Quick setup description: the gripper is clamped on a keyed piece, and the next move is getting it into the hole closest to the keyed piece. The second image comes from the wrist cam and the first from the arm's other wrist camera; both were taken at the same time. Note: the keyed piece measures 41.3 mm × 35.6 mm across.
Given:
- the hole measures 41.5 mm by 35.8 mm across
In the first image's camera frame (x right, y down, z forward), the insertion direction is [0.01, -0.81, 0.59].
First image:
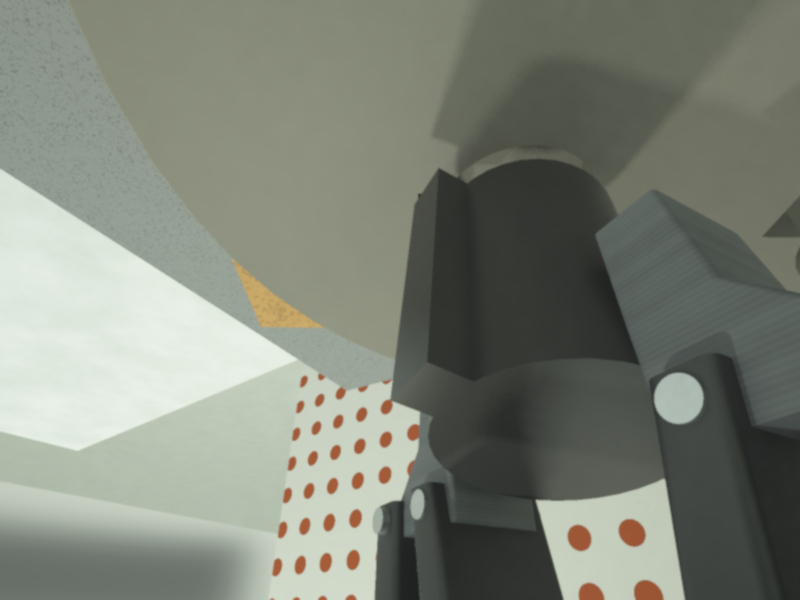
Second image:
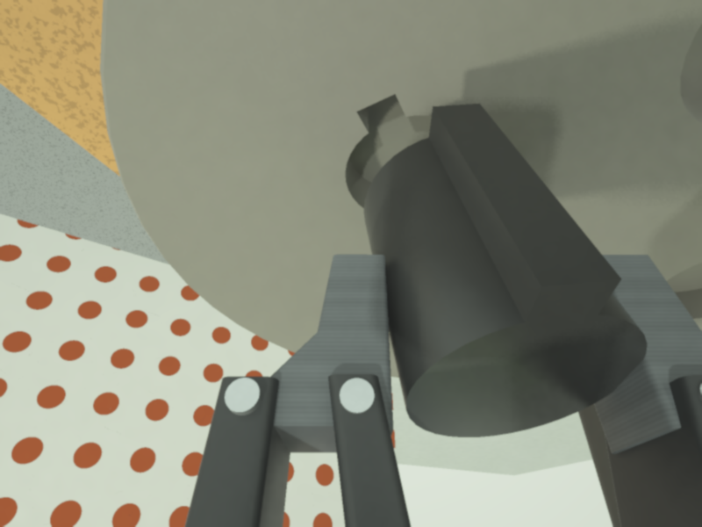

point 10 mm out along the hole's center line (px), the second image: (416, 202)
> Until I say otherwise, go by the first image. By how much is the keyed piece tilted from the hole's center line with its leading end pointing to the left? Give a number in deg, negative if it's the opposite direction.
-1
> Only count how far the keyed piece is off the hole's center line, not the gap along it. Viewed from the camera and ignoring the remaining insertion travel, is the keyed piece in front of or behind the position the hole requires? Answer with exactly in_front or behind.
in_front
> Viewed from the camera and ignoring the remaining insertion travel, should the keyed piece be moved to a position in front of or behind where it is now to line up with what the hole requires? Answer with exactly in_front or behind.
behind
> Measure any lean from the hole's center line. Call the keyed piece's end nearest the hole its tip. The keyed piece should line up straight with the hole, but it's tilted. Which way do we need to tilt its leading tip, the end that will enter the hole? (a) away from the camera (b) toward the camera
b
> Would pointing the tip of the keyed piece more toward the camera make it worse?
No
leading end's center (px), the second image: (439, 204)
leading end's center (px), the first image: (523, 239)
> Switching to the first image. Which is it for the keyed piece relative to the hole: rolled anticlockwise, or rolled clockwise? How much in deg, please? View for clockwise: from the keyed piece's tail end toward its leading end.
clockwise, 27°
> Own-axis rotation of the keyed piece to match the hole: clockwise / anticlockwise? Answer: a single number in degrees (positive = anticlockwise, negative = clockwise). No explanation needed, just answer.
+27
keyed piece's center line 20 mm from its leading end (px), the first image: (535, 305)
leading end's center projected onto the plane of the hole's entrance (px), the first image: (513, 190)
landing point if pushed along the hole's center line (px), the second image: (432, 161)
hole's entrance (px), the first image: (516, 210)
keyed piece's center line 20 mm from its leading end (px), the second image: (466, 264)
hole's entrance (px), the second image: (412, 175)
